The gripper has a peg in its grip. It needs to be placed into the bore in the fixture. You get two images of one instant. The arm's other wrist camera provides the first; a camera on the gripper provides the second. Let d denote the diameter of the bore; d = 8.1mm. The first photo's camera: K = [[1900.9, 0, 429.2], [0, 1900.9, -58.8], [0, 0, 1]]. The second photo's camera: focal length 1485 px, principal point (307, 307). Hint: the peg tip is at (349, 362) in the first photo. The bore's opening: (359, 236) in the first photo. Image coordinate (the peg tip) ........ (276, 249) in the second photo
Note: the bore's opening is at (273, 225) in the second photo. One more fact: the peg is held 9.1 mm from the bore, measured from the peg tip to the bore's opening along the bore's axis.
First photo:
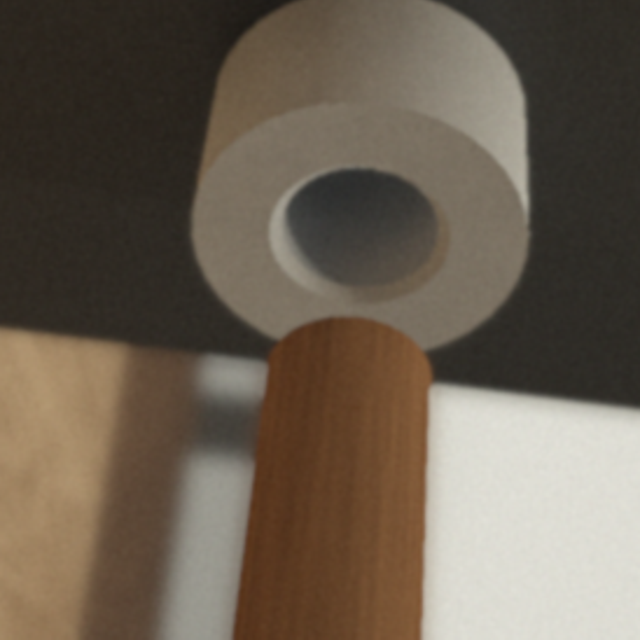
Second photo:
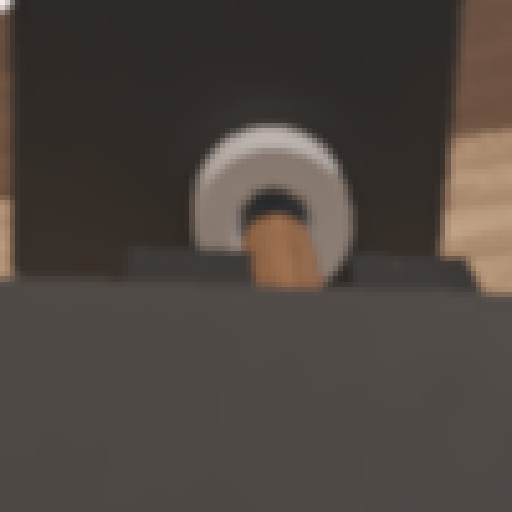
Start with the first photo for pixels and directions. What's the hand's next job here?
It's lined up and straight, so slide it straight in.
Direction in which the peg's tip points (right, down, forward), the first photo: [0.02, -0.54, 0.84]
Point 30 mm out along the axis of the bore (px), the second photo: (288, 317)
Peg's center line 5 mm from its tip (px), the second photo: (279, 264)
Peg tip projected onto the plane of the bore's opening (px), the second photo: (272, 225)
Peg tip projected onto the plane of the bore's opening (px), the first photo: (360, 235)
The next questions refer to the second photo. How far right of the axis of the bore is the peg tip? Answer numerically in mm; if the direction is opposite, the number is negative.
0
